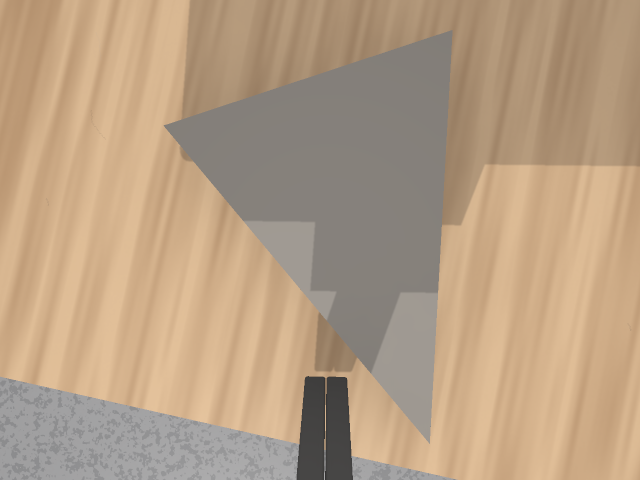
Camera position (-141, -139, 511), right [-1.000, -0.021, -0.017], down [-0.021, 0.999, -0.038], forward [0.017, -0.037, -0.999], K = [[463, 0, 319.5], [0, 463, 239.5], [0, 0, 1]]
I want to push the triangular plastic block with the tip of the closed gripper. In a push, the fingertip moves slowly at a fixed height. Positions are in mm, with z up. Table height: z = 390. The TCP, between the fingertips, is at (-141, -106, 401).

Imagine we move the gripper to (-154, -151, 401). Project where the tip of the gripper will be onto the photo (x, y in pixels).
(385, 204)

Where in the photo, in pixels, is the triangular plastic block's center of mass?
(346, 201)

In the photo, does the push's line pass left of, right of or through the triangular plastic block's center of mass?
Right of it

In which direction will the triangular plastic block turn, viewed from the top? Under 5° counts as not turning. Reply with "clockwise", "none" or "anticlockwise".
anticlockwise

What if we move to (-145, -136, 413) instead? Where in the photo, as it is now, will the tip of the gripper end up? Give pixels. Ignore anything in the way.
(344, 271)
